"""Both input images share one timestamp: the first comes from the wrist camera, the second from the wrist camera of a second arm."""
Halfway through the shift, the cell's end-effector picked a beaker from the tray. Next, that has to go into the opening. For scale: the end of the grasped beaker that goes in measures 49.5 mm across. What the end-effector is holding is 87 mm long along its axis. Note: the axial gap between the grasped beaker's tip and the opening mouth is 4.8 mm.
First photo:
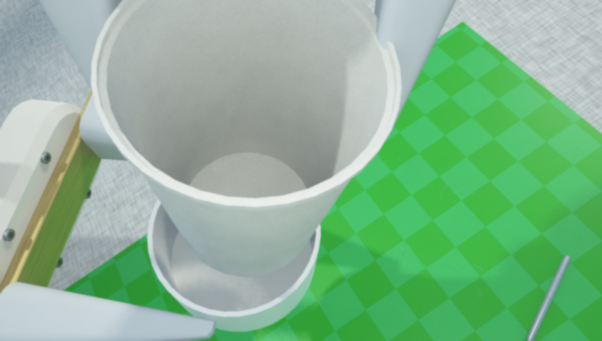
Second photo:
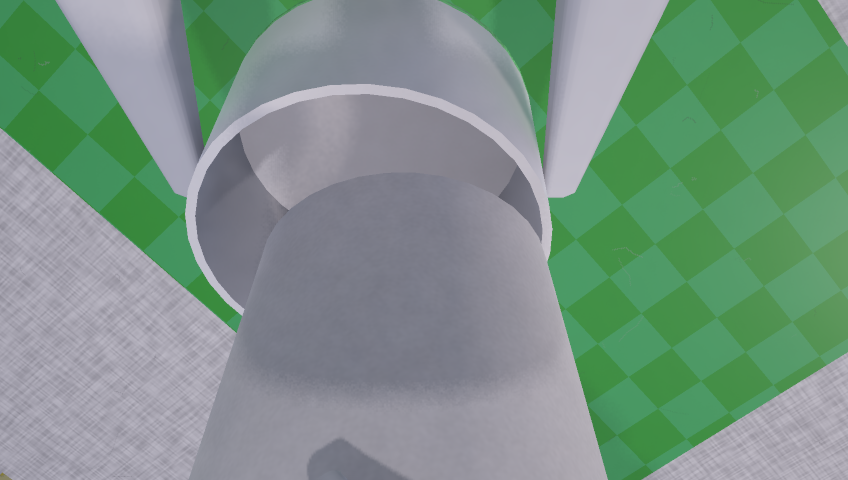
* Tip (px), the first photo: (247, 210)
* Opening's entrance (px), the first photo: (234, 228)
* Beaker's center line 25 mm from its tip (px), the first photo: (248, 182)
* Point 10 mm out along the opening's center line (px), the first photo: (232, 219)
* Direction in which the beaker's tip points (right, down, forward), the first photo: [-0.11, 0.43, 0.90]
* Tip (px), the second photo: (404, 280)
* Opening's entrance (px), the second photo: (370, 245)
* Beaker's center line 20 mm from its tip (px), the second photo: (402, 376)
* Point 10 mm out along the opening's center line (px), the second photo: (366, 285)
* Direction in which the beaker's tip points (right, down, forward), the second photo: [-0.01, -0.72, 0.70]
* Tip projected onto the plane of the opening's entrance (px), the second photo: (405, 261)
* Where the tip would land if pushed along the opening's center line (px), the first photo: (248, 215)
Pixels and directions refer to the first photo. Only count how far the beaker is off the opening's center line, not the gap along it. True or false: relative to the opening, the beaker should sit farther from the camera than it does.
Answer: False
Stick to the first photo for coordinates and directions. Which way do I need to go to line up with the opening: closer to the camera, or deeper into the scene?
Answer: Closer to the camera.
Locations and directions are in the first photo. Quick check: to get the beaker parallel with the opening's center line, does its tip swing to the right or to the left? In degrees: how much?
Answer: Right, 4°
